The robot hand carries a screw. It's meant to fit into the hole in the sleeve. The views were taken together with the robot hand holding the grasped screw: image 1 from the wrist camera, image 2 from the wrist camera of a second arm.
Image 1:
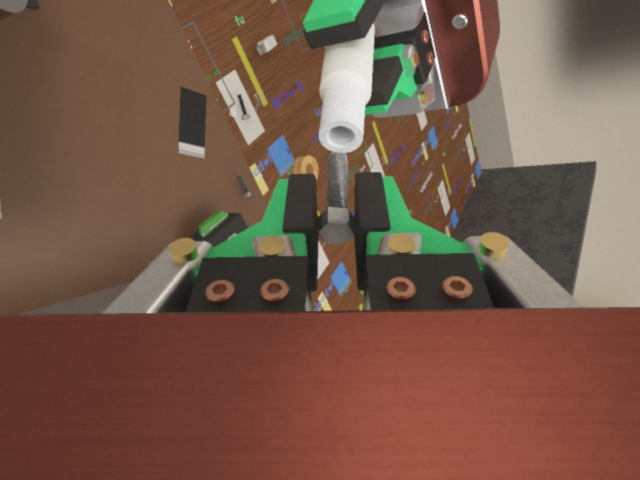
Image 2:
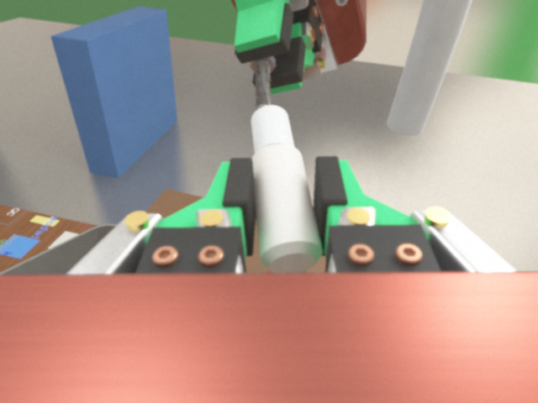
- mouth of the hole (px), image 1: (340, 137)
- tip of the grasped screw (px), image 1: (337, 158)
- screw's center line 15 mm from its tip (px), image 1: (336, 200)
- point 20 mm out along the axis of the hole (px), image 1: (334, 198)
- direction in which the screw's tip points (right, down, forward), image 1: [0.04, -0.78, 0.63]
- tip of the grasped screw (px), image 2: (263, 110)
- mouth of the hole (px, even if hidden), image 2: (269, 120)
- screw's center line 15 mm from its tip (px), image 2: (262, 78)
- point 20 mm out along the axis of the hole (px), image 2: (263, 81)
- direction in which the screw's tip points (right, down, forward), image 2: [0.02, 0.86, -0.50]
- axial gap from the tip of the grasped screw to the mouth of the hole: 6 mm
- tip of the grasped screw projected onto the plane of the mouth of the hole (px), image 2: (265, 123)
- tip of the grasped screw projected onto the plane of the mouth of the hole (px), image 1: (339, 141)

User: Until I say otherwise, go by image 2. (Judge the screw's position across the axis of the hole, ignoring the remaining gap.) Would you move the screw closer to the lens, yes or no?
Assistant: Yes

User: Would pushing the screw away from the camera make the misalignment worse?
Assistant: Yes

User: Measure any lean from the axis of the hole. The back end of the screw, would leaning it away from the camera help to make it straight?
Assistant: Yes

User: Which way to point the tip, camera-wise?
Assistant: Toward the camera.

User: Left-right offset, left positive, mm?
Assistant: 1 mm

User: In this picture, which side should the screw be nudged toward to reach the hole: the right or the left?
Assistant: It should be nudged toward the right.

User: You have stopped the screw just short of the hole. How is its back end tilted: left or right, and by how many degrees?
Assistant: Right, 5°

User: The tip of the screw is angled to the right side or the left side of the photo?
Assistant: It is angled to the left side.

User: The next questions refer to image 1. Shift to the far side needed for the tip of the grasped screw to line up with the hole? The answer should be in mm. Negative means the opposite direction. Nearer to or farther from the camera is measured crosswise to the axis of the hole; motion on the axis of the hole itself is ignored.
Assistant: -2
